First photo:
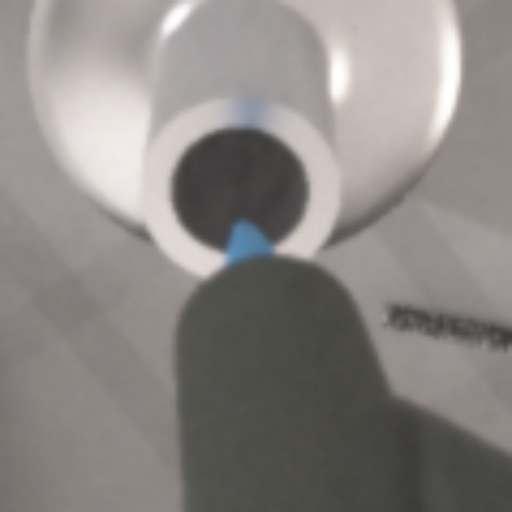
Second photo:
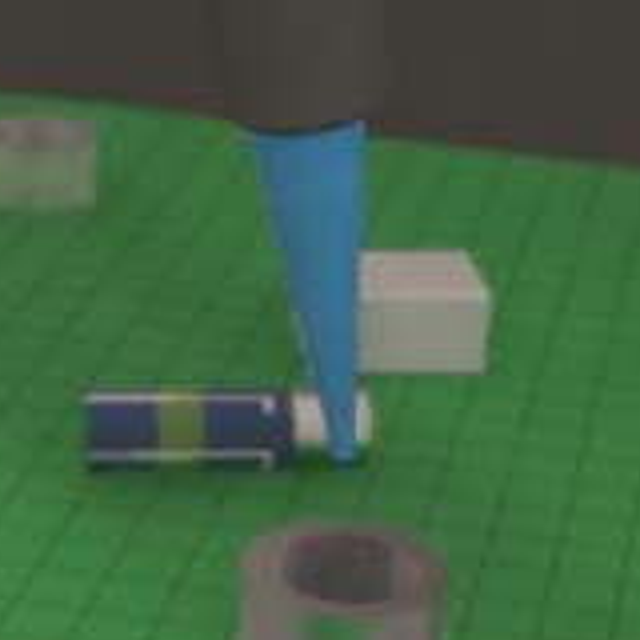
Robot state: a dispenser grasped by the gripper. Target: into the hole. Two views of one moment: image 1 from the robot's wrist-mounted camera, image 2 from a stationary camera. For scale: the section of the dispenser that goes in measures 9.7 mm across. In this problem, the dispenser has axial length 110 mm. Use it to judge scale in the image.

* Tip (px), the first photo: [244, 232]
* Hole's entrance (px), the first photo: [239, 191]
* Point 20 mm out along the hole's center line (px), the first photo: [236, 283]
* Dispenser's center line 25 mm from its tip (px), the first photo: [262, 314]
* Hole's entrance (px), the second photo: [346, 567]
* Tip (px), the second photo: [343, 454]
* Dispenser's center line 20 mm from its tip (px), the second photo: [320, 246]
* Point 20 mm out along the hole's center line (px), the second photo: [361, 362]
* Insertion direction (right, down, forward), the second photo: [-0.06, 0.86, 0.51]
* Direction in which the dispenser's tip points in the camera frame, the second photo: [0.10, 0.82, 0.57]
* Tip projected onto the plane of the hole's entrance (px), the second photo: [335, 568]
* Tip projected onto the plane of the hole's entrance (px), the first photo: [245, 183]
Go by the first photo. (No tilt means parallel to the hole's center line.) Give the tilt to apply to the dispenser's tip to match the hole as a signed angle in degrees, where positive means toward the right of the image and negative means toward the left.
+4°
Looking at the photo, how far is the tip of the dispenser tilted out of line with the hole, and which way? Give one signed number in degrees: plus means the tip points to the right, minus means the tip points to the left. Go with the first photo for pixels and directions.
-4°
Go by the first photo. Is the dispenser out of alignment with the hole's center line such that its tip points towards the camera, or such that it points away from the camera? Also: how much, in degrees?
10° away
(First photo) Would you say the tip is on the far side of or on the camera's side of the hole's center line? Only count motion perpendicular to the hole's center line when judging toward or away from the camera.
Camera's side
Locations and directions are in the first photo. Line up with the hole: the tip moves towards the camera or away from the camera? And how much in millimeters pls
0.8 mm away
